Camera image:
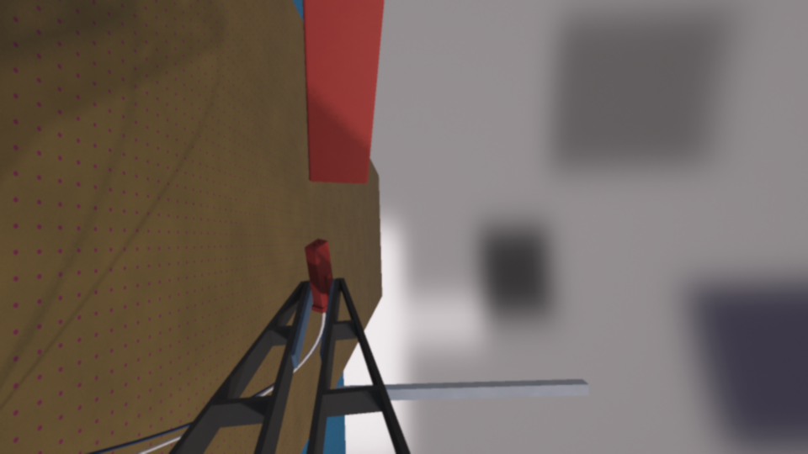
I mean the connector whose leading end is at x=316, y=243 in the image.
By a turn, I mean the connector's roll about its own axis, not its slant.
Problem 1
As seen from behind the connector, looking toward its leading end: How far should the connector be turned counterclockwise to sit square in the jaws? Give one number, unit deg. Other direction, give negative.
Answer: -32

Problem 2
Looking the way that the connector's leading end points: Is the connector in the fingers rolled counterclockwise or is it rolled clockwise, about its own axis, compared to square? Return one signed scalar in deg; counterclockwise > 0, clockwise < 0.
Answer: 32

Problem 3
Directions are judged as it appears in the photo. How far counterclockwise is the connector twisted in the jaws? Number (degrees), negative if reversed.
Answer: -32

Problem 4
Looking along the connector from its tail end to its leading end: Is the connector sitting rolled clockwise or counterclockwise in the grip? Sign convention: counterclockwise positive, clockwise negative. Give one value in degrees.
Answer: 32
